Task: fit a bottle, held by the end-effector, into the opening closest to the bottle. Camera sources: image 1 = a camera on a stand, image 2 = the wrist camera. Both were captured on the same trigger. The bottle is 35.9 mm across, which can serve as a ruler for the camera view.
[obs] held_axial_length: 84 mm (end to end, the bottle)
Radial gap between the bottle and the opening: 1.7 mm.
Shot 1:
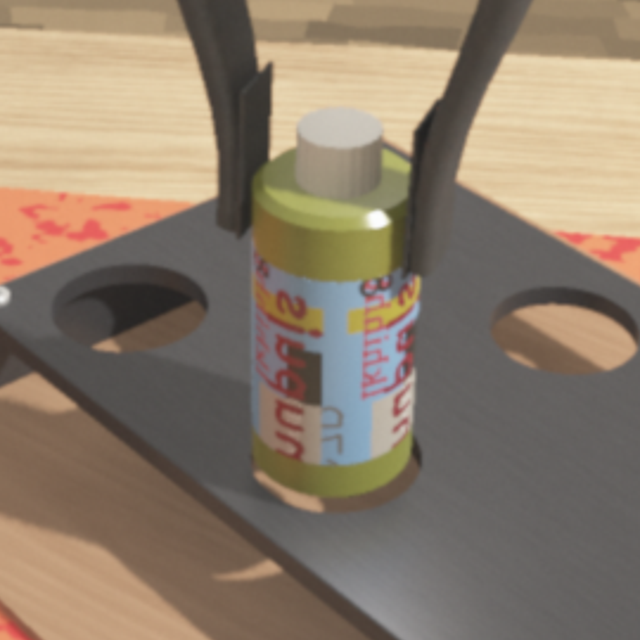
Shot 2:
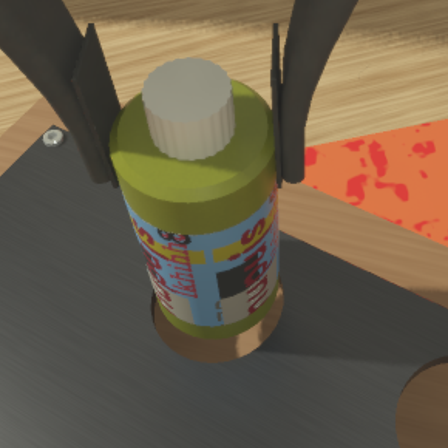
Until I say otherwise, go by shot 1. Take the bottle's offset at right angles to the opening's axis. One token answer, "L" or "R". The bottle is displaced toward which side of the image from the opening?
L
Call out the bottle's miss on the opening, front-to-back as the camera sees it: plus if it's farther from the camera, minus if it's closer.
-3 mm
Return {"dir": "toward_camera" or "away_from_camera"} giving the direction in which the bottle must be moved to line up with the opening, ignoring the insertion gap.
{"dir": "away_from_camera"}
